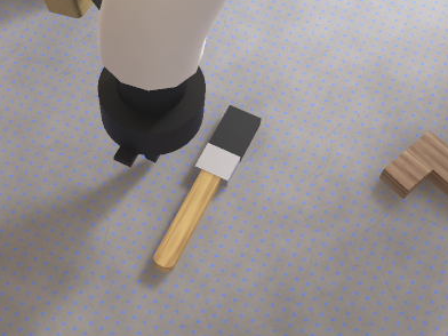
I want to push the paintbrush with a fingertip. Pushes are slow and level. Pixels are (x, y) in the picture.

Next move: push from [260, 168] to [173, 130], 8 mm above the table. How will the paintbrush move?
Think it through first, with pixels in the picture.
In the picture, it goes mostly left.
The center of mass is at [209, 178].
The push's line passes above the center of mass.
Pushing left, above the center of mass, turns it counterclockwise.
Answer: It slides, and turns counterclockwise by about 40° (seen from above).
